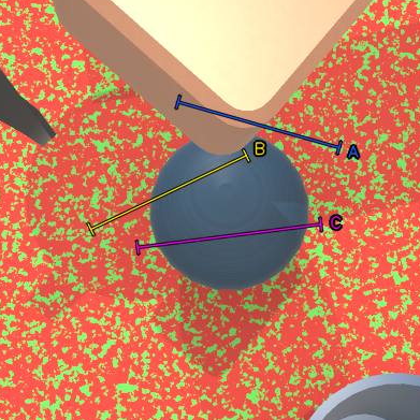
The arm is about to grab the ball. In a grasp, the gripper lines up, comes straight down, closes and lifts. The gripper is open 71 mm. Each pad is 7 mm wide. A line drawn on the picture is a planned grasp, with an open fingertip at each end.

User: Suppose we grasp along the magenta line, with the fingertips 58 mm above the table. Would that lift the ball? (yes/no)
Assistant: no
